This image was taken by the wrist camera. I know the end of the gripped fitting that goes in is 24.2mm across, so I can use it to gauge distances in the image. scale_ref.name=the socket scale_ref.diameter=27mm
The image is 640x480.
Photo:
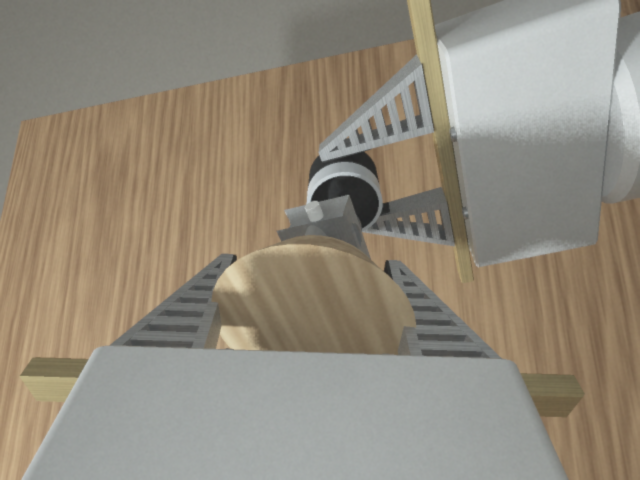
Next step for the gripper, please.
Tilt the gripped fitting's rear end 6° right and 2° farther from the camera, pivoting on its tip. Move the gripped fitting 5.4 mm right and 4.6 mm closer to the camera. Then guide it straight in.
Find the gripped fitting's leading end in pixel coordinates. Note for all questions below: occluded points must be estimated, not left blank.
[331, 225]
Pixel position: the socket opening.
[344, 205]
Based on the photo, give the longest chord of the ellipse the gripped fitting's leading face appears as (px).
55
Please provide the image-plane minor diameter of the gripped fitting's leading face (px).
45
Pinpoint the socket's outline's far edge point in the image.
[344, 233]
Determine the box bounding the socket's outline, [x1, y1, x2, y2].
[310, 175, 378, 232]
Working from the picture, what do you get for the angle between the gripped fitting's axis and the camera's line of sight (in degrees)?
35
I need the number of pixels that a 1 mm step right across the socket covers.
2.6
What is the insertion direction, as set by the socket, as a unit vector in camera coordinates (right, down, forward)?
[0.02, -0.62, 0.78]
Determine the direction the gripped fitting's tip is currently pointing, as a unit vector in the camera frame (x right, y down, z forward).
[0.13, -0.59, 0.80]
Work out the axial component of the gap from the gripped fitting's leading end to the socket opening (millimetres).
6.6
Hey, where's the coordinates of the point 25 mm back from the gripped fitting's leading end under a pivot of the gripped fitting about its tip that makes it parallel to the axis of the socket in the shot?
[331, 269]
